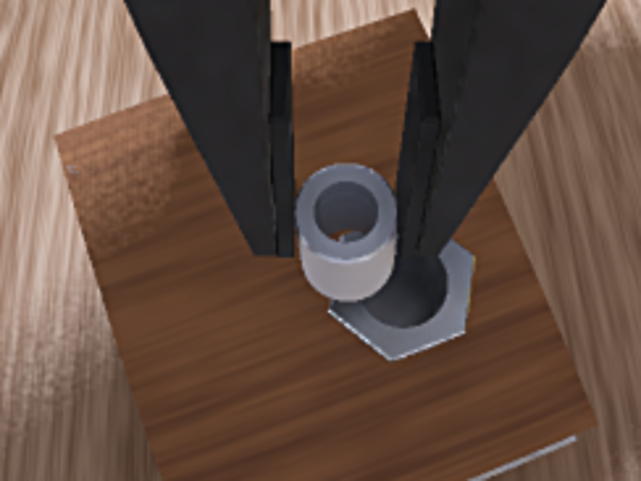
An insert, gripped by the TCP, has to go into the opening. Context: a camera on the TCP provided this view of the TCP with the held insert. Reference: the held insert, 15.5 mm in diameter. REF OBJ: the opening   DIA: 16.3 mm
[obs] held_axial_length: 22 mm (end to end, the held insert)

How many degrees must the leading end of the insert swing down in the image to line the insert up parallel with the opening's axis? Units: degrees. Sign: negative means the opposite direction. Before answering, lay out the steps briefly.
Leading end at (347, 256)
20 mm back along its center line: (346, 216)
If it were straight, that would be at (349, 223)
The difference has a component of 7.5 px up in the image
At about 6.55 px/mm, that's 7.5 / 6.55 = 1.1 mm
Its rear end leans asin(1.1 / 20) = 3° that way, so its leading end points down in the image
Answer: -3

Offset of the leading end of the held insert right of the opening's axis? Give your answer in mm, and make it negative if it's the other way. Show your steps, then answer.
Leading end at (347, 256), opening at (403, 283)
Gap along the axis ≈ 10.2 mm
Pushed straight in, it lands at (347, 270)
Its miss has a component of 55.8 px left
Scale that way ≈ 5.62 px/mm
Offset = 55.8 / 5.62 = 9.9 mm
Answer: -9.9

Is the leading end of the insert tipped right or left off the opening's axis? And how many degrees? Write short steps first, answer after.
Leading end at (347, 256)
20 mm back along its center line: (346, 216)
If it were straight, that would be at (349, 223)
The difference has a component of 3.3 px left
At about 6.81 px/mm, that's 3.3 / 6.81 = 0.5 mm
Its rear end leans asin(0.5 / 20) = 1° that way, so its leading end points right
Answer: right, 1°

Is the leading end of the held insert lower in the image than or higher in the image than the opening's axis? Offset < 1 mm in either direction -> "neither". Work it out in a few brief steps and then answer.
Leading end at (347, 256), opening at (403, 283)
Gap along the axis ≈ 10.2 mm
Pushed straight in, it lands at (347, 270)
Its miss has a component of 13.6 px up in the image
Scale that way ≈ 5.5 px/mm
Offset = 13.6 / 5.5 = 2.5 mm
Answer: higher

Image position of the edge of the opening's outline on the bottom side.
(404, 328)

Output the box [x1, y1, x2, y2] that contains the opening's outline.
[357, 239, 448, 328]

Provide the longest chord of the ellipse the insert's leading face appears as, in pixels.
92 px

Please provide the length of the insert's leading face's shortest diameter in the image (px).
88 px

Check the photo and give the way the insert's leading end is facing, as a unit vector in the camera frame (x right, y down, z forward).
[0.05, 0.34, 0.94]
